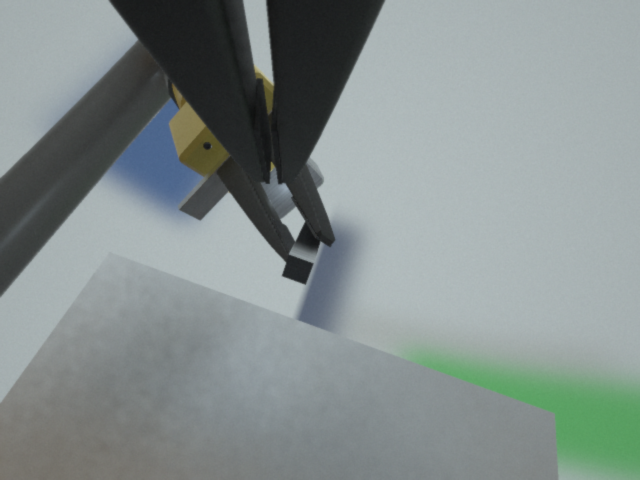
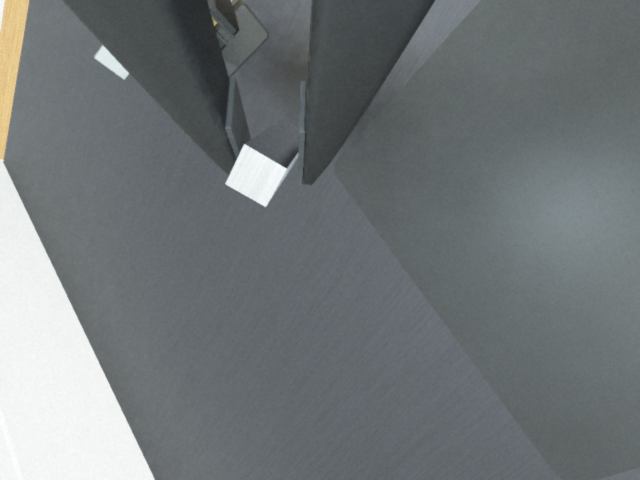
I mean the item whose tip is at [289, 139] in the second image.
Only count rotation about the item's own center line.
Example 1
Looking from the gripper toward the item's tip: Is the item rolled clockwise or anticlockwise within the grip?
Clockwise

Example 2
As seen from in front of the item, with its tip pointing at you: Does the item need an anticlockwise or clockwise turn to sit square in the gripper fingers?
Clockwise
